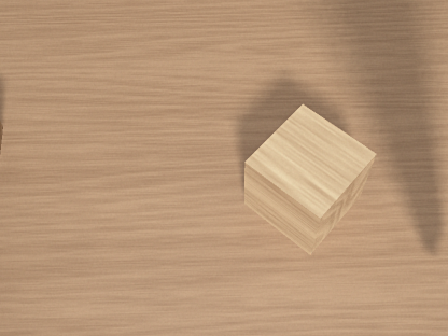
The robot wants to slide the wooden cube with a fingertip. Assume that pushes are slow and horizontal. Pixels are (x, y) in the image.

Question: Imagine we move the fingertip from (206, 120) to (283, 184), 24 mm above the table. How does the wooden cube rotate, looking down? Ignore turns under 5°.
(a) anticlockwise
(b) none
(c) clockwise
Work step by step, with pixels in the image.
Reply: In the image, it goes mostly right.
The center of mass is at (306, 180). Projected to the push's height, it's at (308, 169).
The push's line passes below the center of mass.
Pushing right, below the center of mass, turns it counterclockwise.
Answer: a
